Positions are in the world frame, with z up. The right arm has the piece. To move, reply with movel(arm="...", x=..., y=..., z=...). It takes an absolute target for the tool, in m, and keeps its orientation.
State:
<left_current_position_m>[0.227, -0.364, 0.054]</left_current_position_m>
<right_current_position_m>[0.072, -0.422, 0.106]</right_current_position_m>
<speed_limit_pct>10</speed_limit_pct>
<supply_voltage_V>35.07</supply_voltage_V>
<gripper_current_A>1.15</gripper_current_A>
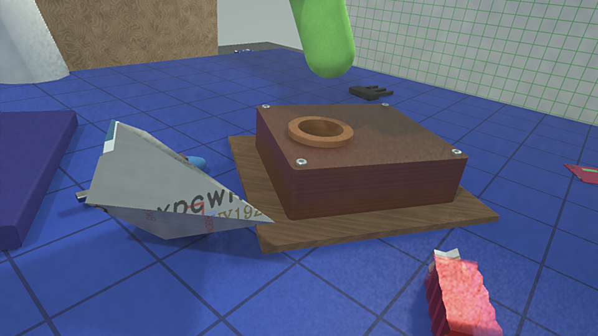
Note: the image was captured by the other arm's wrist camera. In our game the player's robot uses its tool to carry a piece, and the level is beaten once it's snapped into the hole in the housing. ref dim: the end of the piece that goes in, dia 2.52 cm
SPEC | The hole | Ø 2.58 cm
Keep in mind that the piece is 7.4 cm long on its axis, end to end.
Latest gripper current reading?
1.15 A
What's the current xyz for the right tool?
[0.072, -0.422, 0.106]
